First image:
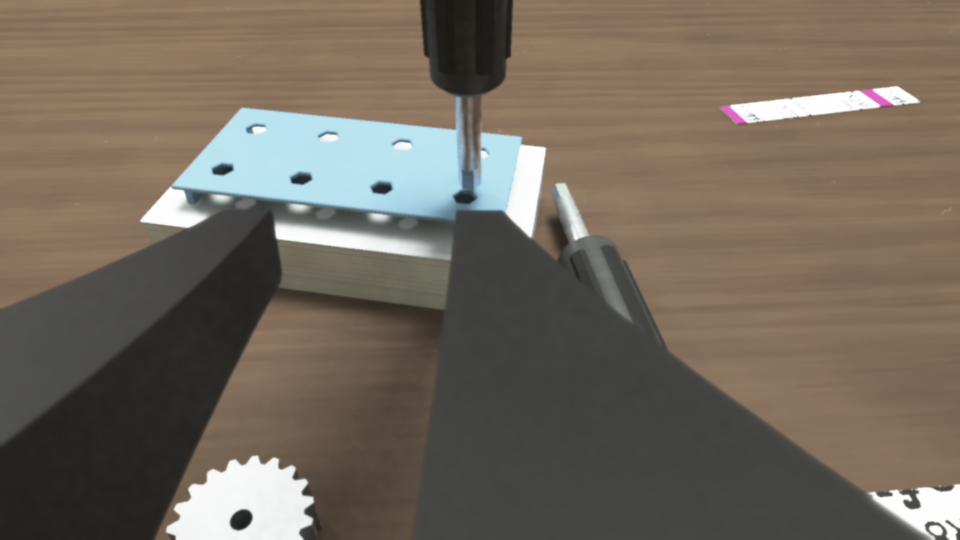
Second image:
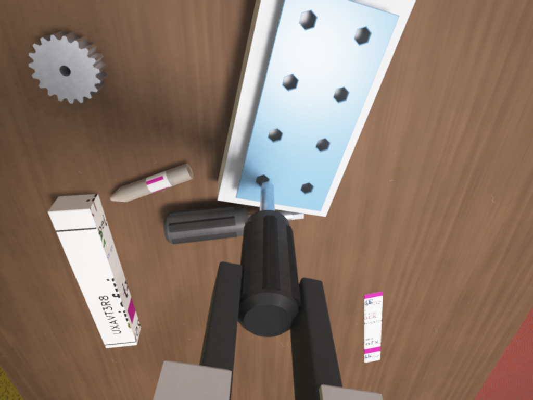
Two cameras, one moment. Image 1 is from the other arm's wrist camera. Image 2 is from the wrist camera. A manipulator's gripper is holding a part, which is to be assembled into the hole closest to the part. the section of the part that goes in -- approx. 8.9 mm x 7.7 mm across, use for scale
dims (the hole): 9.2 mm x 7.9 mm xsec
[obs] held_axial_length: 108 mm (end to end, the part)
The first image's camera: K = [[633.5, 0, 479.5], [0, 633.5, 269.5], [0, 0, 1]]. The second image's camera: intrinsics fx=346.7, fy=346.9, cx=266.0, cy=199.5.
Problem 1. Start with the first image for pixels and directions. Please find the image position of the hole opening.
(464, 196)
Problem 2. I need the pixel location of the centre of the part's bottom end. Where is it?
(469, 183)
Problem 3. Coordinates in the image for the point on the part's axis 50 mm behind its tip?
(467, 64)
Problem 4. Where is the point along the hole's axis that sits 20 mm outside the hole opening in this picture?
(465, 151)
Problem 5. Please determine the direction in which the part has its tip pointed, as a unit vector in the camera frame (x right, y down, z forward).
[0.00, 0.65, 0.76]
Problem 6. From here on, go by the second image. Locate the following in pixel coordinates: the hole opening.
(262, 181)
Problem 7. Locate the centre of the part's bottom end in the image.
(267, 186)
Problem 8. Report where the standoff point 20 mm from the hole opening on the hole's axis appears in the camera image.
(265, 197)
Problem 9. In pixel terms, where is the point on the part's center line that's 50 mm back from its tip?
(267, 232)
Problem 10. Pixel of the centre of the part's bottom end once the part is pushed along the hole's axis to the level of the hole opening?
(266, 183)
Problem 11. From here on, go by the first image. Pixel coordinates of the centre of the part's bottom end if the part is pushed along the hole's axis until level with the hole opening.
(469, 192)
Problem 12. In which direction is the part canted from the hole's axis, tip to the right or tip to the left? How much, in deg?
right, 1°
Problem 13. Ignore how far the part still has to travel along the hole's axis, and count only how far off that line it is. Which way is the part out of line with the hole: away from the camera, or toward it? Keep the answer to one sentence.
It is out of line away from the camera.
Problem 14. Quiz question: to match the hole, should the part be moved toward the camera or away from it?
Toward it
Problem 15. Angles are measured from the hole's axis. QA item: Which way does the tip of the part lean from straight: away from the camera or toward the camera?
The tip leans 7° away from the camera.
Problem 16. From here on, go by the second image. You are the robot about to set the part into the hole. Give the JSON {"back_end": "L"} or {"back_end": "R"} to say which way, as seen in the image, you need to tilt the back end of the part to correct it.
{"back_end": "R"}
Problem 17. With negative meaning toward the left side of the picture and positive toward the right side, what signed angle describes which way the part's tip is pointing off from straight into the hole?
+6°
